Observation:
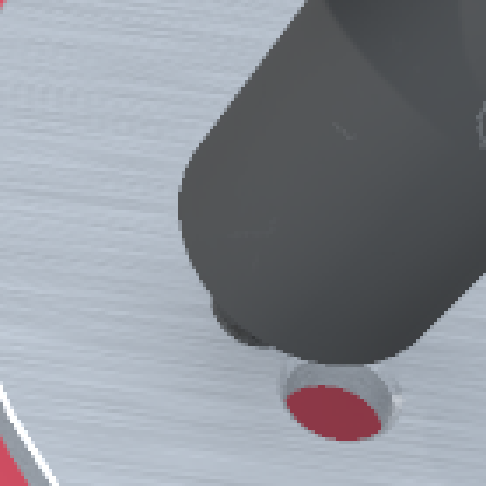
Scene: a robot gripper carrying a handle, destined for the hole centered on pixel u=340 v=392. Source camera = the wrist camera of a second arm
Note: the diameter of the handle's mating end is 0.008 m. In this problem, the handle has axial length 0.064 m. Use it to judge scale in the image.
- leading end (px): [252, 307]
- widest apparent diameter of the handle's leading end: 91 px
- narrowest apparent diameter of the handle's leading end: 73 px
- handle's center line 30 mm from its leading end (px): [432, 99]
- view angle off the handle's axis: 38°
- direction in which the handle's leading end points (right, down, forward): [-0.26, 0.37, 0.89]
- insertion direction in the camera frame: [-0.04, 0.59, 0.81]
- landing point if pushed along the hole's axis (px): [249, 318]
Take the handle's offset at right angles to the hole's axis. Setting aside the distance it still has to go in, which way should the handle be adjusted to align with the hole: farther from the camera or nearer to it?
Nearer
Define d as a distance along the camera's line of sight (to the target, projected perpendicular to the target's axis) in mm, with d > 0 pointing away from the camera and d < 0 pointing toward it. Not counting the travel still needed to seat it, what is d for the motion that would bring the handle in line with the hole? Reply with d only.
-5.5
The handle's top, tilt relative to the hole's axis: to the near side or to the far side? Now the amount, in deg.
near side, 9°
